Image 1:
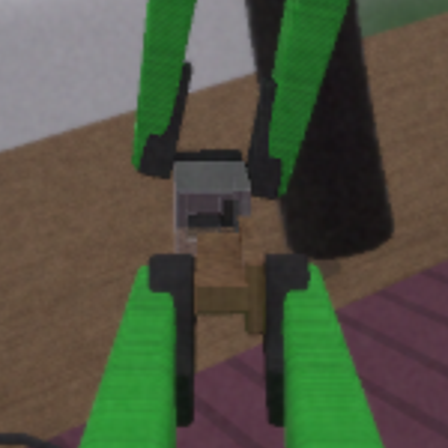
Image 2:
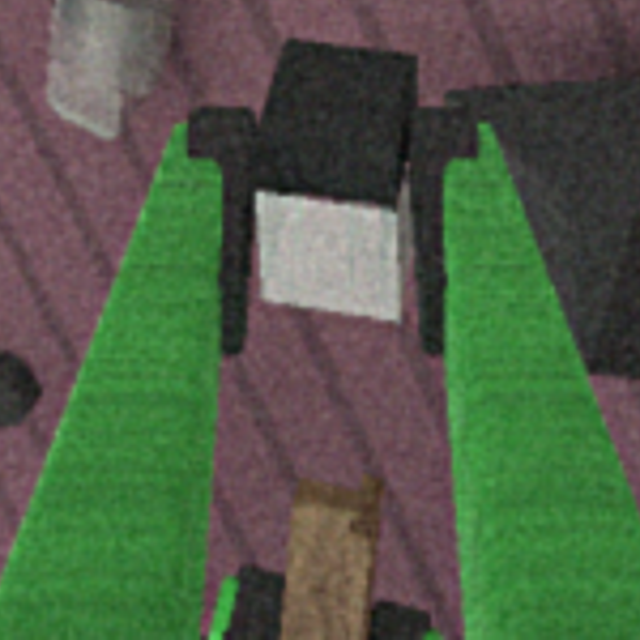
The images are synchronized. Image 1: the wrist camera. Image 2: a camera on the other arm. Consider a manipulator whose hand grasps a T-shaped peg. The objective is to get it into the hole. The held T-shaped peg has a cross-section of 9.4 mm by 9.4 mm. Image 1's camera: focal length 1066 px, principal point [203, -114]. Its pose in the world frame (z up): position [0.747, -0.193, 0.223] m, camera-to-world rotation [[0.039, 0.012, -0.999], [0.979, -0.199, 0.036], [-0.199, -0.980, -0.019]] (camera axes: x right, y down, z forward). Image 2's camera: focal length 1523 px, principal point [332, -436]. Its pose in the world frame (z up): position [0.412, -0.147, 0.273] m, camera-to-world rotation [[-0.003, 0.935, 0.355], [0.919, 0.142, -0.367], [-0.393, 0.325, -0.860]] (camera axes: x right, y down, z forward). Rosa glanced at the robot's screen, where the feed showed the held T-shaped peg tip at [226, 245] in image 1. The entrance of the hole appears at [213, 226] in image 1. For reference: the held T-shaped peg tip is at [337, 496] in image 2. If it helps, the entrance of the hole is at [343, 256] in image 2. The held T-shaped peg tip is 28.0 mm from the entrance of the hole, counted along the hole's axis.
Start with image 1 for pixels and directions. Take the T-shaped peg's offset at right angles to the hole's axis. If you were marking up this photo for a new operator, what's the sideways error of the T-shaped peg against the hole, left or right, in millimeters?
Right, 1.7 mm

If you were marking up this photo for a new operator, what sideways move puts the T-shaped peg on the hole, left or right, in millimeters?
Left, 1.7 mm

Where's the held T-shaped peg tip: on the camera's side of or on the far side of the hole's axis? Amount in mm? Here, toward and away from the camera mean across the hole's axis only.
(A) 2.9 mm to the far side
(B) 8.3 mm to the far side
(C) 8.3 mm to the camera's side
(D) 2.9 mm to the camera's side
C

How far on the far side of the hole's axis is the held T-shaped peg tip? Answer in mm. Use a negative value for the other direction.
-8.3

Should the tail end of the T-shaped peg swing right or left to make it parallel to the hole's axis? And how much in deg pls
1° right

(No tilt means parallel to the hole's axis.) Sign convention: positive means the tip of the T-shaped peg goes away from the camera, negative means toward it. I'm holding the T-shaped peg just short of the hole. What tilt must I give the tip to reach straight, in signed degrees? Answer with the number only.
-14

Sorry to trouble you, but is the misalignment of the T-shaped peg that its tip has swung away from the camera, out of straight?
Yes
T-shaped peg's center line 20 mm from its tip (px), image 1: [228, 270]
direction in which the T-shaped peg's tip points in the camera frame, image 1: [0.01, 0.15, 0.99]
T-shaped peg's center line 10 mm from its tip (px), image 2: [330, 571]
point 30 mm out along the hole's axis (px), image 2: [350, 438]
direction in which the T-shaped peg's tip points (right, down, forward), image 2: [0.08, -0.97, -0.21]
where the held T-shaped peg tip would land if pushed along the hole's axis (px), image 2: [330, 323]
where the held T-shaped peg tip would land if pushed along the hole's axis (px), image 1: [215, 184]

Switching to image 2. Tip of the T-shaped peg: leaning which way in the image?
Right

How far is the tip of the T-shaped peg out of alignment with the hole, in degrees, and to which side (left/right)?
7 degrees, right

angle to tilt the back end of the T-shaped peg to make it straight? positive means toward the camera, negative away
-13°

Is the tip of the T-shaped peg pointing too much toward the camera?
No
